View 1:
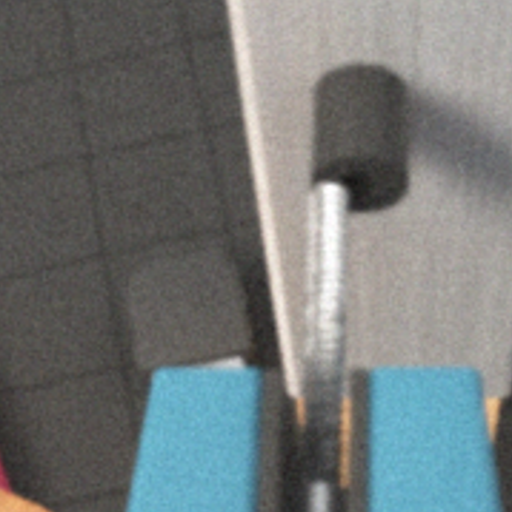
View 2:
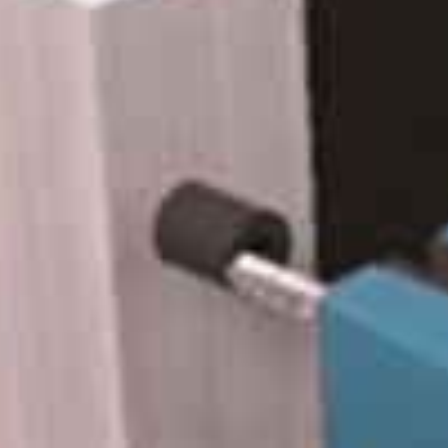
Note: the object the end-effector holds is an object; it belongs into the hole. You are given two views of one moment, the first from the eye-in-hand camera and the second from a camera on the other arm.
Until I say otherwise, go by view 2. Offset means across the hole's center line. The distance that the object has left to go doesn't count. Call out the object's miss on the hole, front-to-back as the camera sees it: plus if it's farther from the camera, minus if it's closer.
-1 mm

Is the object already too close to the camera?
Yes

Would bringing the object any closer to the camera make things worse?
Yes

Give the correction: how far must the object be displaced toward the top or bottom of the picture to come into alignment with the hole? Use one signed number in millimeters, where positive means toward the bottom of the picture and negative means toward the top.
-2 mm
